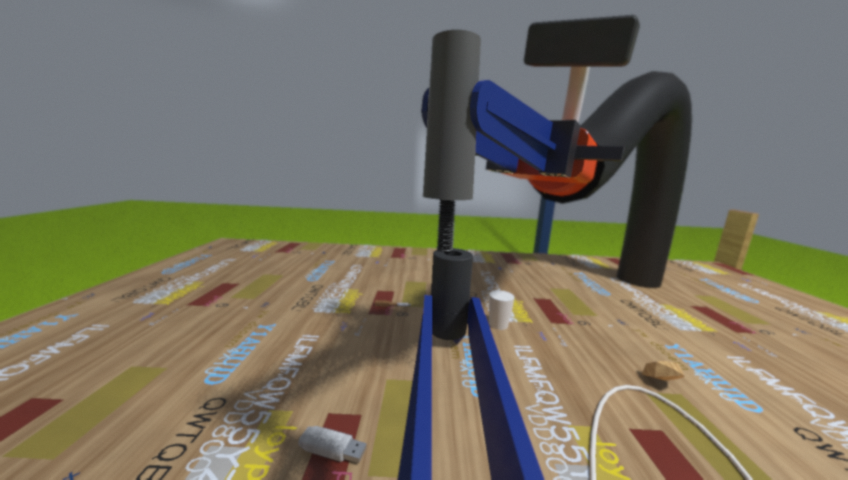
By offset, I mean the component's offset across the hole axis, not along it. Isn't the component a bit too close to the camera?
No

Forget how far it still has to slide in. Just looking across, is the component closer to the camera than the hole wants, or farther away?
farther away

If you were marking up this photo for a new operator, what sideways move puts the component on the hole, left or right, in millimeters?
Right, 3.9 mm

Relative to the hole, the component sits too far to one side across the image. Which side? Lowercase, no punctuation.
left

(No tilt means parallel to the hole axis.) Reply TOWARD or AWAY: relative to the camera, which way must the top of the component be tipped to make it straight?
TOWARD
